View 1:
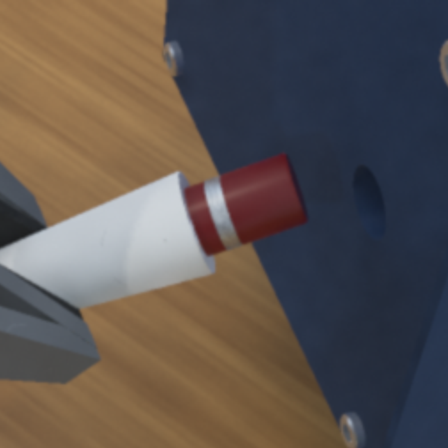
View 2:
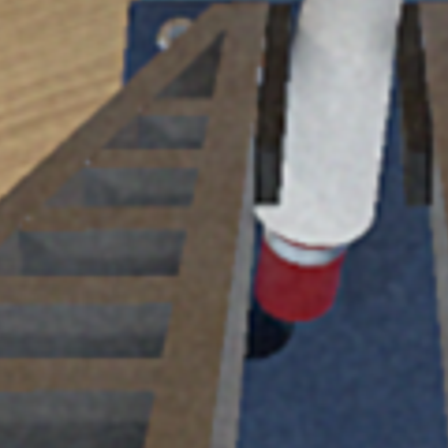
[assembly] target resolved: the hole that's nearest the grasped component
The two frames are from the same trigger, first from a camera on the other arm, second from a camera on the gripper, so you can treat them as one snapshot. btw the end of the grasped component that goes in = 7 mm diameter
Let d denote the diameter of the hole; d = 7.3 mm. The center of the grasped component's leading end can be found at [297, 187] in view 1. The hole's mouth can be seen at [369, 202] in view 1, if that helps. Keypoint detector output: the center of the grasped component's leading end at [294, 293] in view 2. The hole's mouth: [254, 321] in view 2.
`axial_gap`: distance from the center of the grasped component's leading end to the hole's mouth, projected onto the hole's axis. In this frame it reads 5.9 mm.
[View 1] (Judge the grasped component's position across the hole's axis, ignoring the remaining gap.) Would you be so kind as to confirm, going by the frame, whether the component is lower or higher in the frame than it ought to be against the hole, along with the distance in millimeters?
Higher, 3.1 mm

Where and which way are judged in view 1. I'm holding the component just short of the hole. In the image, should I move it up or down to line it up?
down

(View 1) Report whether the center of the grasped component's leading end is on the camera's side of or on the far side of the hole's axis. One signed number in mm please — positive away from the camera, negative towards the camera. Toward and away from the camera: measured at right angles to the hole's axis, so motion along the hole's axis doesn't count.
+1.9

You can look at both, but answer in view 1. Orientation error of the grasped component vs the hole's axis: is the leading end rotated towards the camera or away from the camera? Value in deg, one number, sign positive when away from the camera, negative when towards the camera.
-23.1

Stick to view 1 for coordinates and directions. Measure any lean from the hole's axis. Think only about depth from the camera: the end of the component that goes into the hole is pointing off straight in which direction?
Toward the camera

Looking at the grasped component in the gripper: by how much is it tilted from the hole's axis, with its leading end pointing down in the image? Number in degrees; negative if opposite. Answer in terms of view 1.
-4.2

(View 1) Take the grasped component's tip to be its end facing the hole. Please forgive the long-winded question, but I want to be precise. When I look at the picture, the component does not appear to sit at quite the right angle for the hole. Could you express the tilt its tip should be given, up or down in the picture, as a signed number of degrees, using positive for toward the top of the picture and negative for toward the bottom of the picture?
-4.2°
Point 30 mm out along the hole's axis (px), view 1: [66, 283]
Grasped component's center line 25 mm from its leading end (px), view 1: [53, 272]
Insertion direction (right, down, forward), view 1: [0.94, -0.28, 0.19]
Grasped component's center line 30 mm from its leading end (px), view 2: [351, 8]
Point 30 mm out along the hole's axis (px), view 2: [241, 149]
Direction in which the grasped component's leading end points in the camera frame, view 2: [-0.17, 0.88, 0.45]
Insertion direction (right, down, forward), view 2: [-0.02, 0.65, 0.76]
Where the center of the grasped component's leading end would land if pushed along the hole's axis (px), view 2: [295, 323]
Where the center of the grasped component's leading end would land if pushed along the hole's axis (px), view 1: [354, 172]

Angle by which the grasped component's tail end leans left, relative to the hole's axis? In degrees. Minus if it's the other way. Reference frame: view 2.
-11.0

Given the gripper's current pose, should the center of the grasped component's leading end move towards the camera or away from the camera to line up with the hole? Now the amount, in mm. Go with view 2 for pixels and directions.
Away, 0.5 mm

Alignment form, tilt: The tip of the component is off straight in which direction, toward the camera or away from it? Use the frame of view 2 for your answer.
The tip is off straight by 20.9° toward the camera.

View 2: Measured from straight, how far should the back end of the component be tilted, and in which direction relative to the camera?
20.9°, toward the camera
